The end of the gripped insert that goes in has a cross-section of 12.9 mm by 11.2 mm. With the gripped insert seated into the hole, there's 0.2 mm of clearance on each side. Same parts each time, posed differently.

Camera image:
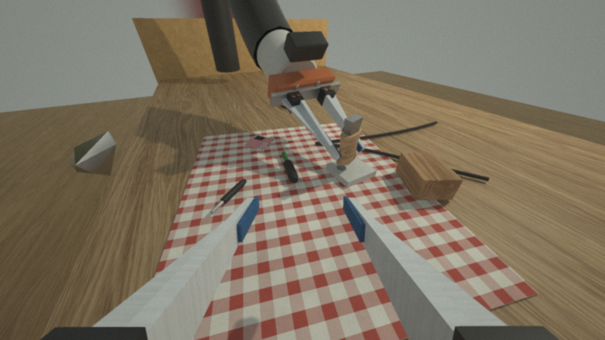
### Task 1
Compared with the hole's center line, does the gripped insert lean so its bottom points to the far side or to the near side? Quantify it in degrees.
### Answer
far side, 4 degrees
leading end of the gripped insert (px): (345,162)
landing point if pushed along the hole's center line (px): (344,167)

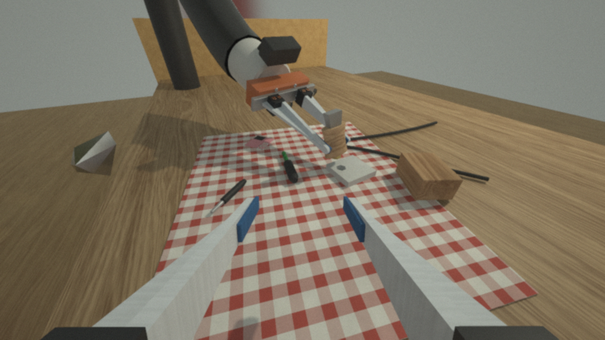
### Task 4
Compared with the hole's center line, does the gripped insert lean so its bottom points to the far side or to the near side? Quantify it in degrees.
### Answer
near side, 1 degree
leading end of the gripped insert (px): (336,157)
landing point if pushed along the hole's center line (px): (335,162)

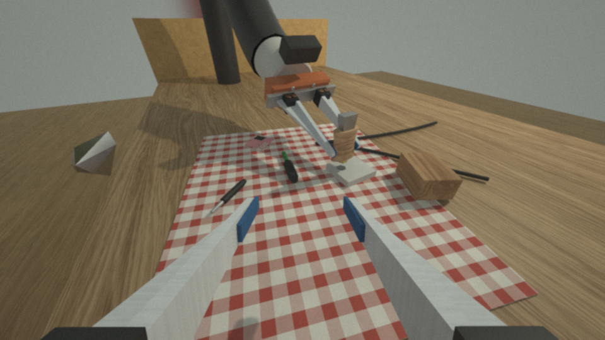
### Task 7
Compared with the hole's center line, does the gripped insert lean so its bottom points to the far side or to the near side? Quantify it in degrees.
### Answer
0 degrees
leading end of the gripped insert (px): (342,160)
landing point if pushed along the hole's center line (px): (341,167)

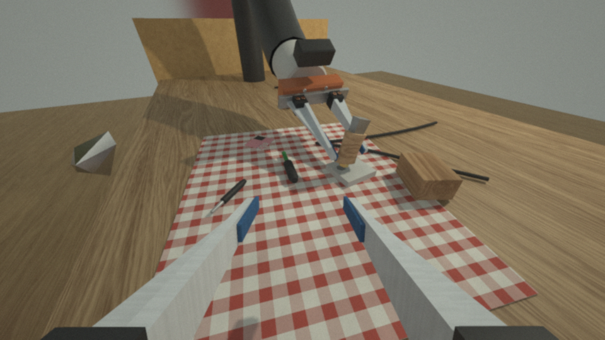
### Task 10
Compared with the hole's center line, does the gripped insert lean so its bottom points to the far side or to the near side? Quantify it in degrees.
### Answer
near side, 13 degrees
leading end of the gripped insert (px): (343,165)
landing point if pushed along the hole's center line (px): (342,170)

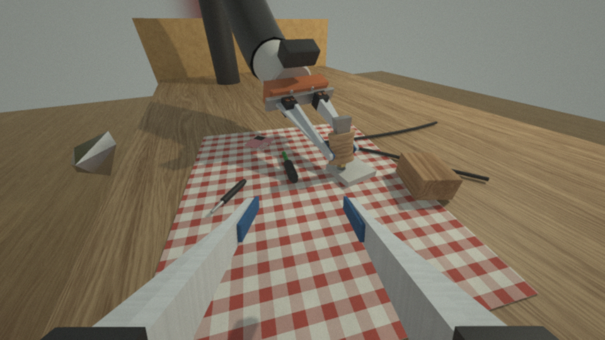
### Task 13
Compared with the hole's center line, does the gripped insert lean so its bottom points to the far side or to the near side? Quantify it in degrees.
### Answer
near side, 5 degrees
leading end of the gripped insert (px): (341,165)
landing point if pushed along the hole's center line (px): (340,169)

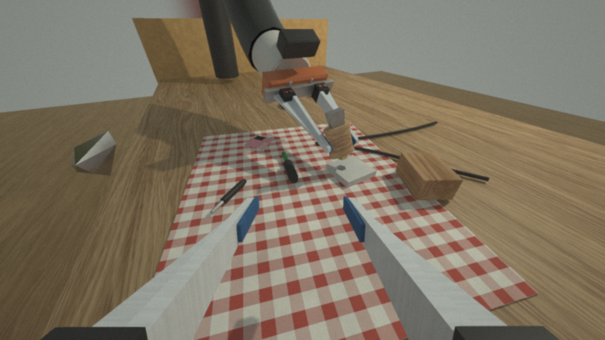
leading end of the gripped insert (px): (342,157)
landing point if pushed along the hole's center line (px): (341,166)

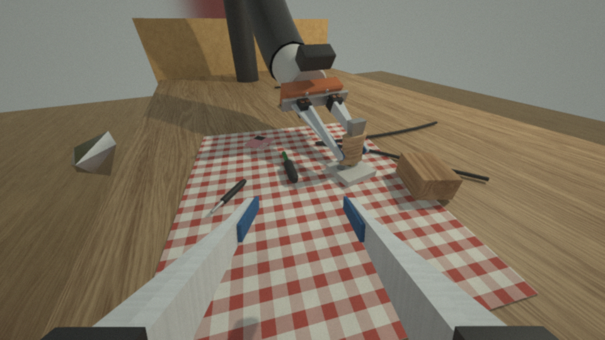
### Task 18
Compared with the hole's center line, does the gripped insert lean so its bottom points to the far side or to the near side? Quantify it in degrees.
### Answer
0 degrees
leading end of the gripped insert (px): (350,164)
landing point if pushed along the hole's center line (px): (350,164)
